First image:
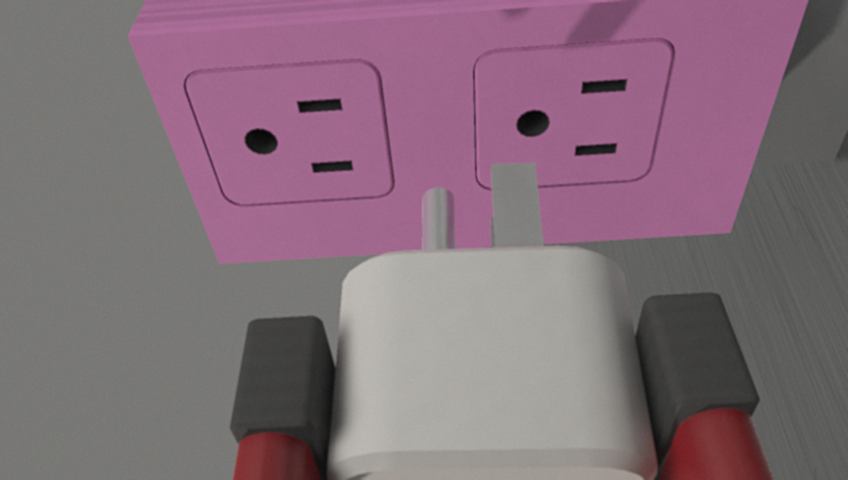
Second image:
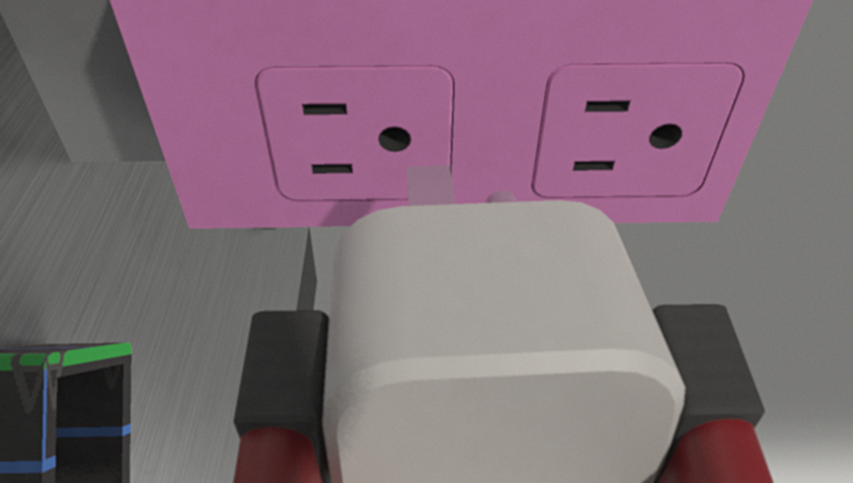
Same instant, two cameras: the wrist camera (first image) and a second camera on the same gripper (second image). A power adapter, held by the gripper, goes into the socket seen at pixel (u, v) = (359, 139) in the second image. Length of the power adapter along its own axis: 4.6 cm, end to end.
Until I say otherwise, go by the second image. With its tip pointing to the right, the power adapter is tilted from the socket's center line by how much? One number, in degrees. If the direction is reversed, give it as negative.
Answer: -2
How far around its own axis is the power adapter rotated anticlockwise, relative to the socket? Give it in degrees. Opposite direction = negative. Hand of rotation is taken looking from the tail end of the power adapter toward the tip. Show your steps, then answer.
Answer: Across its tip, its midline runs from (407, 205) to (515, 201)
Matched to the socket, that would run from (407, 205) to (515, 201)
So it's rolled about 0°
Answer: 0
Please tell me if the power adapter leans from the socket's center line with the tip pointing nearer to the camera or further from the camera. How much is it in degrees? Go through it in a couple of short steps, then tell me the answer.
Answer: Tip at (461, 203)
30 mm back along its center line: (485, 346)
If it were straight, that would be at (474, 371)
The difference has a component of 22.4 px nearer to the camera
At about 4.57 px/mm, that's 22.4 / 4.57 = 4.9 mm
Its tail end leans asin(4.9 / 30) = 9° that way, so its tip points further from the camera
Answer: 9° further
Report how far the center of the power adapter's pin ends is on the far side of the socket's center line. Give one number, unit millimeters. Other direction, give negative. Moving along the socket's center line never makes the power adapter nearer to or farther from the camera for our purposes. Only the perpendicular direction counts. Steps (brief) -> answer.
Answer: The second image: tip at (461, 203), socket at (359, 139)
The first image: tip at (477, 193), socket at (568, 121)
Let g be the gap along the axis, d the offset away from the second image's camera, and s the offset to the right in the second image
s ≈ 16.2 mm
In the second image it looks 8.3 mm out along the axis: 0.64 g + 0.77 d - 0.08 s = 8.3
In the first image it looks 6.6 mm out along the axis: 0.62 g - 0.76 d - 0.22 s = 6.6
Solving: g = 15.7 mm, d = -0.6 mm
Answer: -0.6
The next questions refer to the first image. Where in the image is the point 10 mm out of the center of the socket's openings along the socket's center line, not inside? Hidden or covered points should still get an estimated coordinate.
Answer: (578, 159)
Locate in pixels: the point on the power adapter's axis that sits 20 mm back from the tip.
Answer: (482, 308)
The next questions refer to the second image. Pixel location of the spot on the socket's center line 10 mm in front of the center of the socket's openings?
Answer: (356, 180)
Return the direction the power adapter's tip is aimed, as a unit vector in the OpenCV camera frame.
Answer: [-0.06, -0.63, 0.78]
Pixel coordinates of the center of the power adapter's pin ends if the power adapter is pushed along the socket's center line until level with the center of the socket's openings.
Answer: (456, 136)
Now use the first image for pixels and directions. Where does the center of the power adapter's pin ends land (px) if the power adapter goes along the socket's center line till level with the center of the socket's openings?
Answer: (470, 130)
